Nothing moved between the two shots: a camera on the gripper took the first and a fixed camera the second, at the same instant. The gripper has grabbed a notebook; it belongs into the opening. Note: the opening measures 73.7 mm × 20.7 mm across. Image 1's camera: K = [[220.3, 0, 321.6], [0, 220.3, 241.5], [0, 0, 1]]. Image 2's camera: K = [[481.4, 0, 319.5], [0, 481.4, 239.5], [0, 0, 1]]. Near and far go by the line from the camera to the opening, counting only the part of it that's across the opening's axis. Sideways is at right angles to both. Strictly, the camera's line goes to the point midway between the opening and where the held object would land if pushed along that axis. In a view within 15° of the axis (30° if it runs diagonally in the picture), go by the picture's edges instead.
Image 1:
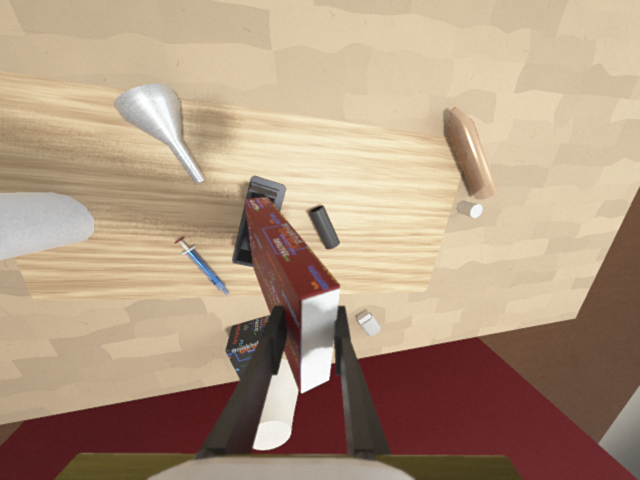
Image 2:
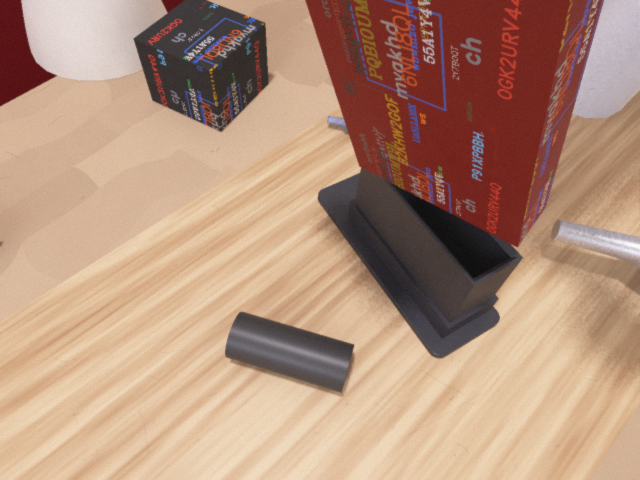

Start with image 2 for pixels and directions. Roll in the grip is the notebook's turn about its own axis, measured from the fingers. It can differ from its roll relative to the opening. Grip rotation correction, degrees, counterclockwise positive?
+4.4°
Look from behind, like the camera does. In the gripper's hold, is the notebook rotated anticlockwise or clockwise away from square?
It's rotated clockwise by 4.4 degrees.
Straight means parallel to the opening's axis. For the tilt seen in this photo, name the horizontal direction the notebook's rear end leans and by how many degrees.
Left, 13.5°
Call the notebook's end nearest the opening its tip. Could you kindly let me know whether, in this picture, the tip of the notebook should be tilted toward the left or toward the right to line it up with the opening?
The tip should be tilted toward the left.
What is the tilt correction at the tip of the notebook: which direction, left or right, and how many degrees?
Left, 13.5°
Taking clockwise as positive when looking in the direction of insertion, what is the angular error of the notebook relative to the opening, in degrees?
-19.0°
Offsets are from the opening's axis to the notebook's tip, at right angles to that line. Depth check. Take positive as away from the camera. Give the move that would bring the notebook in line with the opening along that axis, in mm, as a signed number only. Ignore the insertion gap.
+7.7
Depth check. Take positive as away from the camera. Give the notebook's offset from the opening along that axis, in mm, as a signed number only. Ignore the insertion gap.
-7.7
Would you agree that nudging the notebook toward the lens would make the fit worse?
Yes
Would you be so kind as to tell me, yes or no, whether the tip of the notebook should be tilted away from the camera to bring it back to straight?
No
